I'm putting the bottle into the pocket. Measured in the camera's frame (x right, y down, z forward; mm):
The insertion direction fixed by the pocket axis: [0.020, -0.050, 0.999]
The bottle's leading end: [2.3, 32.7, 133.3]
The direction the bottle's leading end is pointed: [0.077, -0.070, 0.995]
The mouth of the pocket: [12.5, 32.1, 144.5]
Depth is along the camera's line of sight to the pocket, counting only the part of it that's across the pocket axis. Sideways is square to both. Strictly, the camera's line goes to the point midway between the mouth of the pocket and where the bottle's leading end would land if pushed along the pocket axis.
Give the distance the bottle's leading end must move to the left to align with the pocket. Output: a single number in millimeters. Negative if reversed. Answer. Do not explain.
-9.9
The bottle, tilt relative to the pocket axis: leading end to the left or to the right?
Right
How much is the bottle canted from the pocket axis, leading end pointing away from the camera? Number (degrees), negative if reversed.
-1
